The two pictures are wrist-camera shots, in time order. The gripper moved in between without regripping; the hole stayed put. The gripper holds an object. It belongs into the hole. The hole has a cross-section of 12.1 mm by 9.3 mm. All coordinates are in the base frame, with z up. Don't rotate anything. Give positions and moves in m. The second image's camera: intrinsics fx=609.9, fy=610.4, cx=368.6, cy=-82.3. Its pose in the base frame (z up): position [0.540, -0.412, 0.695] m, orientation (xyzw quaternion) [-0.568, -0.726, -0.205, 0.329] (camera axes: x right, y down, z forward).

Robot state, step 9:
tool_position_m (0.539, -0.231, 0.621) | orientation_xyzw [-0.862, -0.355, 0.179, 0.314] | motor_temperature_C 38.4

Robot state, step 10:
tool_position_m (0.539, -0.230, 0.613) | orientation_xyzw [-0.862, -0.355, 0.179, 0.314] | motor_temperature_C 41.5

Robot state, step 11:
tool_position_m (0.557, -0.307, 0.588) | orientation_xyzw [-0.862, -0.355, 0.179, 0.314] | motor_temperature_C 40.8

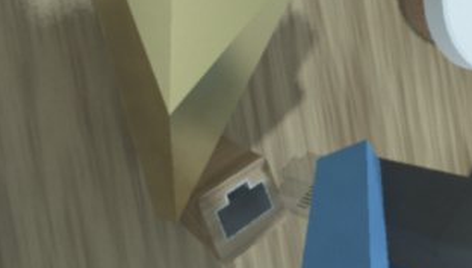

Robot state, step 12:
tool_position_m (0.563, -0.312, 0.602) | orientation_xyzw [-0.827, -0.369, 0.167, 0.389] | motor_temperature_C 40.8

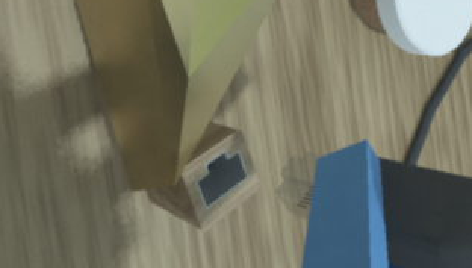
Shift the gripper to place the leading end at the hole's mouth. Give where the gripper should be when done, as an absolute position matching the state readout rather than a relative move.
(0.567, -0.318, 0.581)
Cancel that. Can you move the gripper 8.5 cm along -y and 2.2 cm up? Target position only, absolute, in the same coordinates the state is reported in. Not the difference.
(0.563, -0.397, 0.624)
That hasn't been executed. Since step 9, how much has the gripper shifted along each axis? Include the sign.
(0.024, -0.081, -0.019)
